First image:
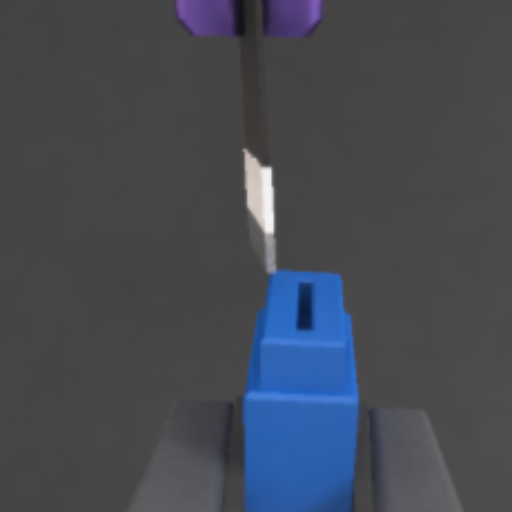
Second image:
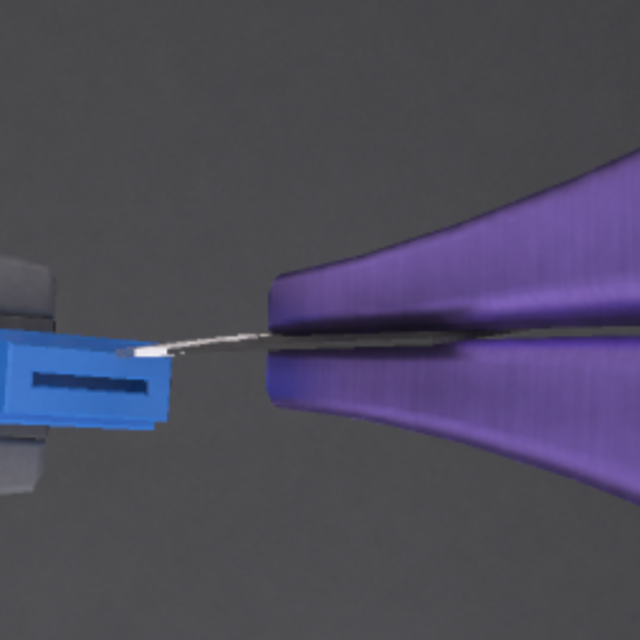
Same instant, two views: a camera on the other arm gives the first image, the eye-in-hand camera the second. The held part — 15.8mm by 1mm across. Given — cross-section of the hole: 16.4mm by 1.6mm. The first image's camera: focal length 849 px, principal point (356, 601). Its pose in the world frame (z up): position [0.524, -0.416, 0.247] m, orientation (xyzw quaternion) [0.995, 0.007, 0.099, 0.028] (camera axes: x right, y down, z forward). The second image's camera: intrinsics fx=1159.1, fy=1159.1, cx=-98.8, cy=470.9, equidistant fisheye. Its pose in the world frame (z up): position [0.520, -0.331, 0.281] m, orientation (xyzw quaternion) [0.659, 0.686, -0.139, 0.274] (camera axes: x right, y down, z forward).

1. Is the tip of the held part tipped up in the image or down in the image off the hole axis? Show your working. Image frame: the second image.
Tip at (167, 347)
30 mm back along its center line: (345, 339)
If it were straight, that would be at (334, 354)
The difference has a component of 16.6 px up in the image
At about 9.85 px/mm, that's 16.6 / 9.85 = 1.7 mm
Its back end leans asin(1.7 / 30) = 3° that way, so its tip points down in the image
Answer: down
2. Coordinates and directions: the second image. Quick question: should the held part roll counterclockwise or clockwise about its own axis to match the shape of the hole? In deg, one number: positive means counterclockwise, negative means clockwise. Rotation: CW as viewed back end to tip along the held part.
-10
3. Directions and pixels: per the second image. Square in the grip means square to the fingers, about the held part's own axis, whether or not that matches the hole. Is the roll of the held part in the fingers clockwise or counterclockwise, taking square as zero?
counterclockwise
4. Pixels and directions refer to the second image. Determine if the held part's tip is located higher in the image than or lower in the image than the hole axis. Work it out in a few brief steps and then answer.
Tip at (167, 347), hole at (93, 382)
Gap along the axis ≈ 2.1 mm
Pushed straight in, it lands at (157, 346)
Its miss has a component of 40.1 px up in the image
Scale that way ≈ 8.19 px/mm
Offset = 40.1 / 8.19 = 4.9 mm
Answer: higher
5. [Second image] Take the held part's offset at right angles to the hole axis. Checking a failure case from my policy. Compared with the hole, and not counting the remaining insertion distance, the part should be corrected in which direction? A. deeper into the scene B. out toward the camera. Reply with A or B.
B
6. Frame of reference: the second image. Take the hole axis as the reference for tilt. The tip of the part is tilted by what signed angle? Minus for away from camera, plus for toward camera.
+3°
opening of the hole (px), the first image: (304, 302)
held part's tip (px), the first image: (261, 255)
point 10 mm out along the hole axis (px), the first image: (307, 202)
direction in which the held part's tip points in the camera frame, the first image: [-0.01, 0.83, 0.56]
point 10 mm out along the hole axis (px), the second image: (139, 387)
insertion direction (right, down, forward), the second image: [-0.37, -0.11, 0.92]
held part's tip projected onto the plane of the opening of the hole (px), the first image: (261, 275)
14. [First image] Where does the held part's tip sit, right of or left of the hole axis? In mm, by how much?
left, 4.8 mm
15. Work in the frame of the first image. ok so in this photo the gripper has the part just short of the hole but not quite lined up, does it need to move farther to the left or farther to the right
farther to the right
